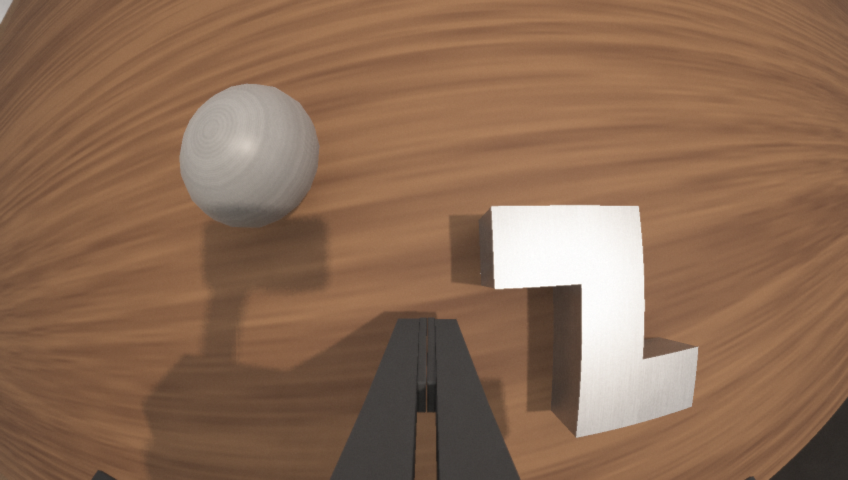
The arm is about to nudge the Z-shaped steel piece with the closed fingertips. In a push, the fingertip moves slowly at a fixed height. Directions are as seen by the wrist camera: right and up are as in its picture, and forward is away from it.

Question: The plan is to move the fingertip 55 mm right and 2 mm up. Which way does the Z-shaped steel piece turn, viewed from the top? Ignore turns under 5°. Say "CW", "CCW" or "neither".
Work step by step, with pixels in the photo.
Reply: The push goes from [427, 331] to [591, 317].
In the photo, it goes mostly right.
The center of mass is at [596, 319].
The push's line passes through the center of mass.
Pushing right, through the center of mass, slides it with almost no turn.
Answer: neither

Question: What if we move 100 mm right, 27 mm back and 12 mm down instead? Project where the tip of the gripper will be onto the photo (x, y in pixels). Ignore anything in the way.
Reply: [729, 362]

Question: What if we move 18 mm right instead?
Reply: [484, 330]

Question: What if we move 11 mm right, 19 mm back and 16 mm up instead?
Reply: [472, 288]
